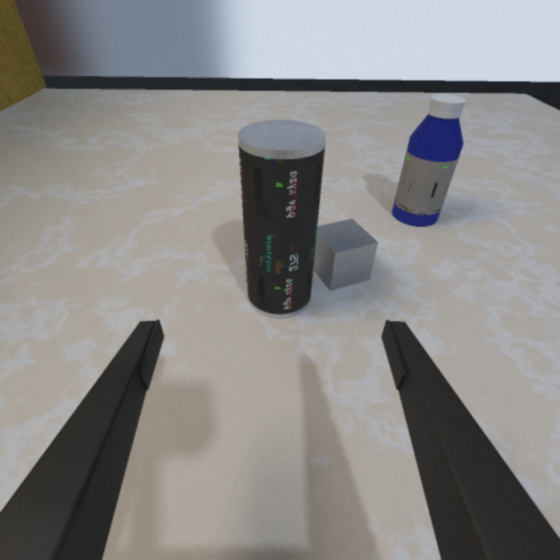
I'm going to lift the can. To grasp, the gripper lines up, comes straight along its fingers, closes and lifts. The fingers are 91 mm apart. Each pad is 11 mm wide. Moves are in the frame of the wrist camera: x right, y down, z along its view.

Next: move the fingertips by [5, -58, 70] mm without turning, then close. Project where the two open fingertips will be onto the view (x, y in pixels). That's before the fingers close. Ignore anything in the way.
[207, 215] and [358, 216]

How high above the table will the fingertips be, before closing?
96 mm

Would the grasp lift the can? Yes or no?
No
